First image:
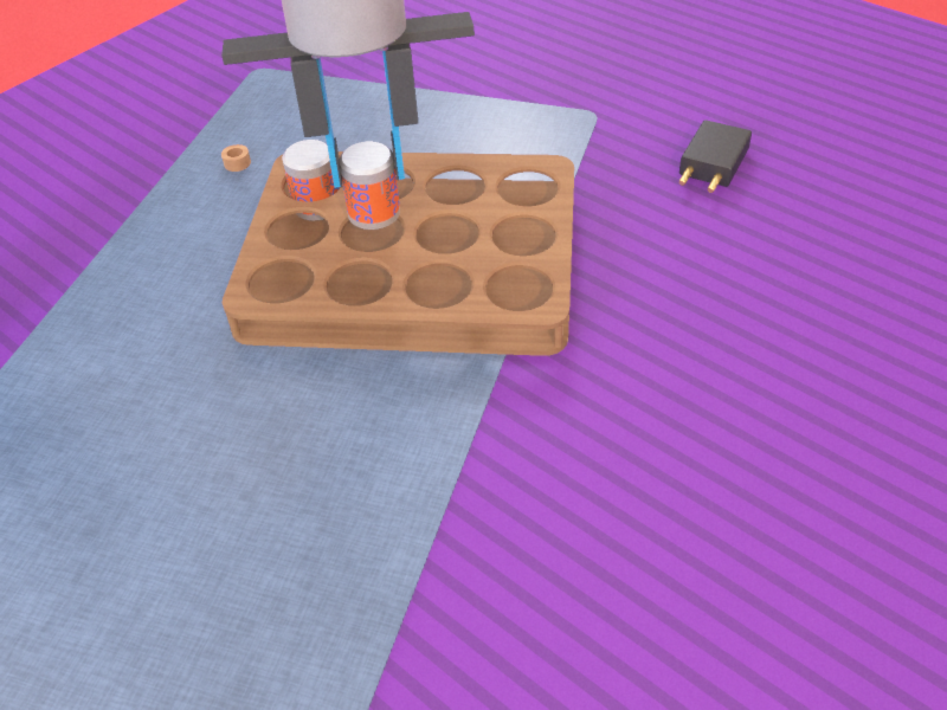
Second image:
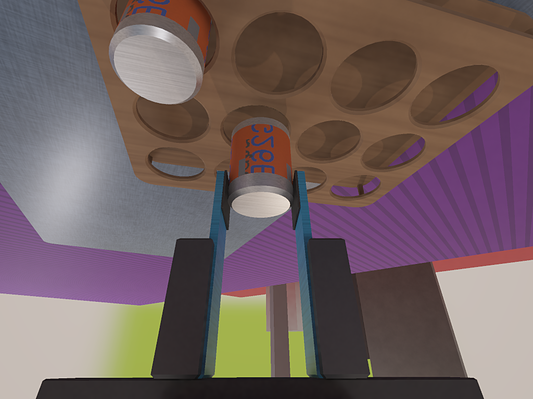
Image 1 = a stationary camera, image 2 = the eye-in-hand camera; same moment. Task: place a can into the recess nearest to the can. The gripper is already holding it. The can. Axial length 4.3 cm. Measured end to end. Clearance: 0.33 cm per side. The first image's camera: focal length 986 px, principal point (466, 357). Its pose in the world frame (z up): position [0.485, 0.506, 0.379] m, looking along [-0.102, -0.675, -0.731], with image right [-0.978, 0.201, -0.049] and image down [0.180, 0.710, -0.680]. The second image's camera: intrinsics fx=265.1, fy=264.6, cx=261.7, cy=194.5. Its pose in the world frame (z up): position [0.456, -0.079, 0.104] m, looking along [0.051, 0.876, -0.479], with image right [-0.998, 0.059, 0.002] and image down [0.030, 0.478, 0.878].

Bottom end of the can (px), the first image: (374, 215)
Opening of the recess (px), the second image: (255, 132)
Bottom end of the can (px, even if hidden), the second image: (260, 135)
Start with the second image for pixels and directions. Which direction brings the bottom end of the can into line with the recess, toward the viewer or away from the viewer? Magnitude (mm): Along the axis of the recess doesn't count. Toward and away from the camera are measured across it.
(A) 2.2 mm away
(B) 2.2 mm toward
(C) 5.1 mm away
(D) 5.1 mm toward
C
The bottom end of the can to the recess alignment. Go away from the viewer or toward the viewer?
Away
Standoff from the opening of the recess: 6.7 mm
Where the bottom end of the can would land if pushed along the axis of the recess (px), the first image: (375, 223)
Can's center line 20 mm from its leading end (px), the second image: (260, 165)
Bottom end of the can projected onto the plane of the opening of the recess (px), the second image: (260, 126)
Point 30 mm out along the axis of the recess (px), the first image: (365, 189)
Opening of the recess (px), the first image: (371, 229)
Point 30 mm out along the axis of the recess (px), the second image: (255, 175)
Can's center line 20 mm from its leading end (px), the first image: (370, 188)
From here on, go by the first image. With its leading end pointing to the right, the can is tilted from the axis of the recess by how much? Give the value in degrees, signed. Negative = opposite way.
0
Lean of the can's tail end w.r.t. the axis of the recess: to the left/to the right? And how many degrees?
0 deg
